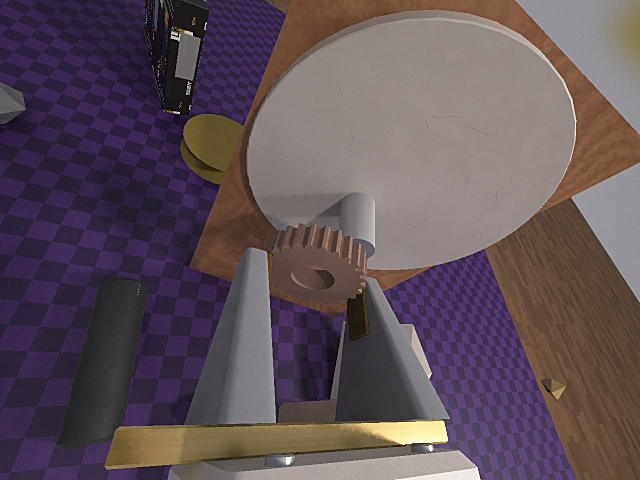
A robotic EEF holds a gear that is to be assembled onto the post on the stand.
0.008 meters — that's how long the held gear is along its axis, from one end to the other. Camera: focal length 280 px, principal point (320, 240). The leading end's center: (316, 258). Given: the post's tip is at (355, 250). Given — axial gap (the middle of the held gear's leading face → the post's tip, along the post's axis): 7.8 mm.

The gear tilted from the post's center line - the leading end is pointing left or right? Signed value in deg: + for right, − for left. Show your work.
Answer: Leading end at (316, 258)
10 mm back along its center line: (311, 283)
If it were straight, that would be at (313, 284)
The difference has a component of 1.4 px left
At about 3.12 px/mm, that's 1.4 / 3.12 = 0.4 mm
Its back end leans asin(0.4 / 10) = 2° that way, so its leading end points right
=> 2
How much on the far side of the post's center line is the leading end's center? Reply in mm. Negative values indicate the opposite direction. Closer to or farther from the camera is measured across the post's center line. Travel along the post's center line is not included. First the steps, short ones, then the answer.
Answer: Leading end at (316, 258), post at (355, 250)
Gap along the axis ≈ 7.8 mm
Pushed straight on, it lands at (319, 239)
Its miss has a component of 6.7 px toward the camera
Scale that way ≈ 1.6 px/mm
Offset = 6.7 / 1.6 = 4.2 mm
=> -4.2
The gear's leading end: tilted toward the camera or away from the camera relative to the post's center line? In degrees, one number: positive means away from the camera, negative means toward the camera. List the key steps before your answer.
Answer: If it were straight, the gear would be seen about 58° from end-on
It's seen about 54° from end-on
Its back end leans 58 - 54 = 4° toward the camera, so its leading end points away from the camera
=> 4
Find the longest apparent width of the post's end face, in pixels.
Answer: 38
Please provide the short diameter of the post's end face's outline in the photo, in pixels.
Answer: 21
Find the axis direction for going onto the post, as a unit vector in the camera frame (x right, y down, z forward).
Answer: [0.11, -0.80, 0.59]
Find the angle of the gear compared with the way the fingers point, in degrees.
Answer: 12
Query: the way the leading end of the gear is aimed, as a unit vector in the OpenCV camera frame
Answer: [0.16, -0.76, 0.64]
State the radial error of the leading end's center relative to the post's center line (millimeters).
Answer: 14.1
